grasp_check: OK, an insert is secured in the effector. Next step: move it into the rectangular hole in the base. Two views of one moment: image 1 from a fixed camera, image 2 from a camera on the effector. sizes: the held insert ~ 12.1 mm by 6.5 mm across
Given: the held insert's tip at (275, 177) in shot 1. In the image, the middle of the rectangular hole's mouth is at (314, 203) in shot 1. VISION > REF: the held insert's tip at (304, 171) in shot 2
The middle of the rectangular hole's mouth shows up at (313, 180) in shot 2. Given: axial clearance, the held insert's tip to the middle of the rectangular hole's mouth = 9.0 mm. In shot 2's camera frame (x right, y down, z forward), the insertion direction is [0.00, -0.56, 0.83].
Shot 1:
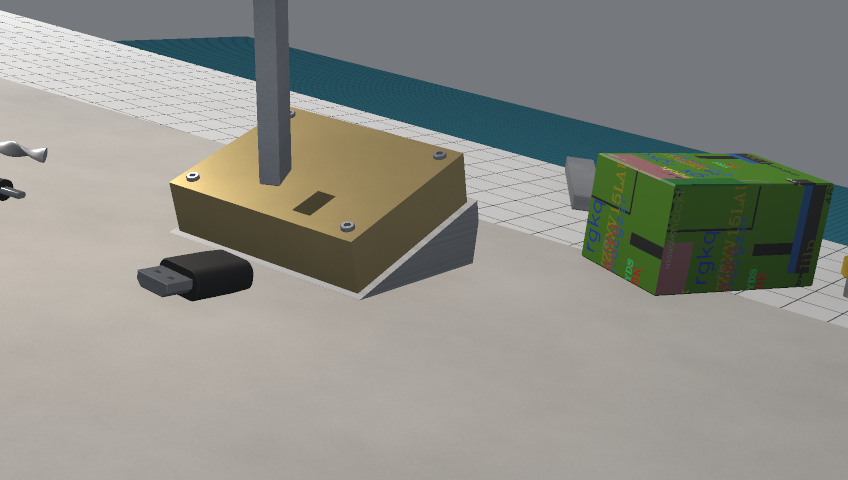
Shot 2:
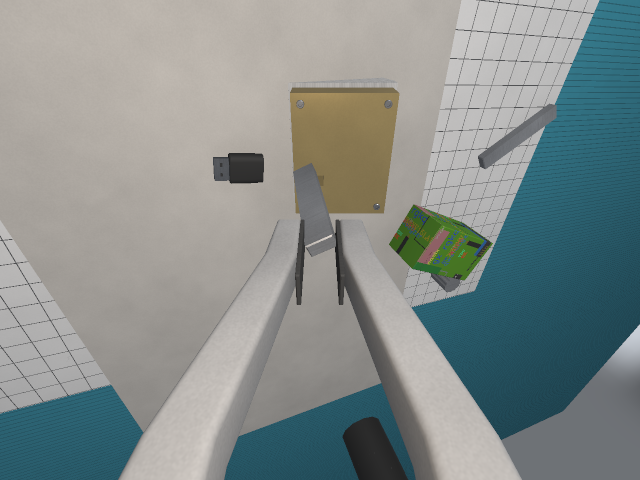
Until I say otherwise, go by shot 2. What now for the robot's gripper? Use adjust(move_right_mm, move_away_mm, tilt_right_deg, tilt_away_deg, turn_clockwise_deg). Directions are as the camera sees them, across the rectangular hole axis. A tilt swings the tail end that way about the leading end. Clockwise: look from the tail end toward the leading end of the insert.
adjust(5.7, 9.3, -8, -1, 24)

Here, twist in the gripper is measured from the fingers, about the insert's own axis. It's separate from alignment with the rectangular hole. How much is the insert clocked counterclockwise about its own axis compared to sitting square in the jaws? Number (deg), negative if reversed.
24
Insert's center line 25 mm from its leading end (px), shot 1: (273, 101)
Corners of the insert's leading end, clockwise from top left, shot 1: (272, 169), (289, 171), (278, 186), (261, 184)
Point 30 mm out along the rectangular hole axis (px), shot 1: (301, 116)
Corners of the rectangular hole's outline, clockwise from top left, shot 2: (302, 175), (323, 175), (323, 185), (303, 185)
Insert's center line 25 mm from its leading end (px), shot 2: (309, 191)
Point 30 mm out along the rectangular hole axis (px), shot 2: (312, 202)
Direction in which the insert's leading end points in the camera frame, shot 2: [-0.14, -0.59, 0.80]
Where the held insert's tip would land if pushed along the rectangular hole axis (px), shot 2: (305, 165)
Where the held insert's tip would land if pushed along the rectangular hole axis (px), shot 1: (279, 202)

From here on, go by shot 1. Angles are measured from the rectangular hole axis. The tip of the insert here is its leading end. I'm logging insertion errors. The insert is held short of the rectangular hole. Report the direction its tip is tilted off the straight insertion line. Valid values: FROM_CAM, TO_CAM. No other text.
TO_CAM

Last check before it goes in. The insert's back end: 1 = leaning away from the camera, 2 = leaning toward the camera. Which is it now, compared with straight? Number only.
1

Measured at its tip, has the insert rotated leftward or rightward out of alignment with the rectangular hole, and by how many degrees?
Leftward, 7°

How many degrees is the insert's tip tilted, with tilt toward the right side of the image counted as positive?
-7°
